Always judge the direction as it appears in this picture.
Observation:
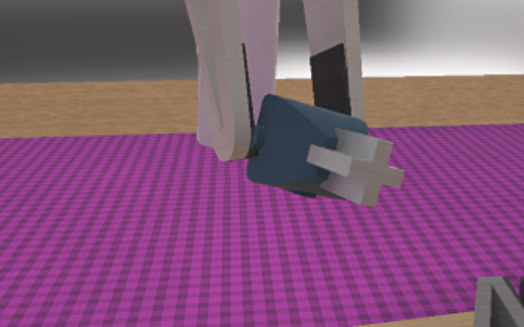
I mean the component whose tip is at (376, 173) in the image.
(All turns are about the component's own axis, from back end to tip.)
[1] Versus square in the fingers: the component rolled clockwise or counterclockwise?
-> Clockwise
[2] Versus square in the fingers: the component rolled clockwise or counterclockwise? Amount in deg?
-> Clockwise, 16.1°
